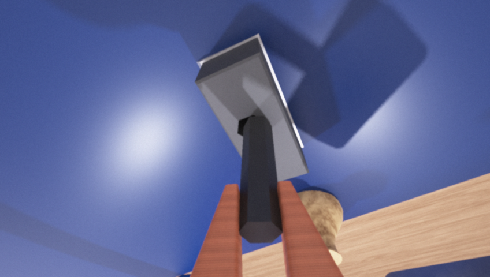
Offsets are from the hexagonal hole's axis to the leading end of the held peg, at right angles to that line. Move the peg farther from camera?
Yes
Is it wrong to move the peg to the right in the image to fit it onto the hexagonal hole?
Yes
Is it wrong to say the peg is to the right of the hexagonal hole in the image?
No
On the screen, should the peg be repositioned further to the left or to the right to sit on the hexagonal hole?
It should be repositioned further to the left.
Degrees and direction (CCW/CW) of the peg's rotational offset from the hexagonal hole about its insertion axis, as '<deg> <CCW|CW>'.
20 CW
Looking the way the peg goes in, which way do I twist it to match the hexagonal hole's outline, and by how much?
Counterclockwise, 20°
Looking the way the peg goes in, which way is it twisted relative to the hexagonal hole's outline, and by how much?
Clockwise, 20°
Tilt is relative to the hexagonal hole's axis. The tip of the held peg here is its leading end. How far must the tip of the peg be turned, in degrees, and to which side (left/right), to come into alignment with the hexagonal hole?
2 degrees, left
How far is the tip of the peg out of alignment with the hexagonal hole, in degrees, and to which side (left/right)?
2 degrees, right
